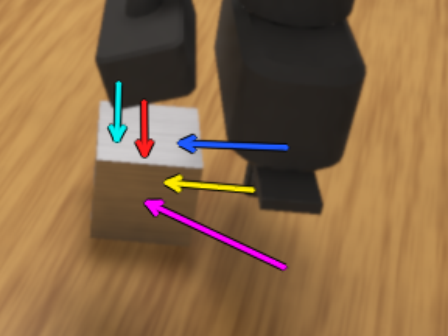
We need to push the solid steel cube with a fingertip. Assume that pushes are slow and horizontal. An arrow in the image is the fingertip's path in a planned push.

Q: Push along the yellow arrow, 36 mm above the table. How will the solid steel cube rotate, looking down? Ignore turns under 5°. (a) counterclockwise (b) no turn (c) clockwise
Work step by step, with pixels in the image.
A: The push goes from (252, 189) to (167, 182).
In the image, it goes mostly left.
The center of mass is at (144, 172). Projected to the push's height, it's at (146, 153).
The push's line passes below the center of mass.
Pushing left, below the center of mass, turns it clockwise.
Answer: c
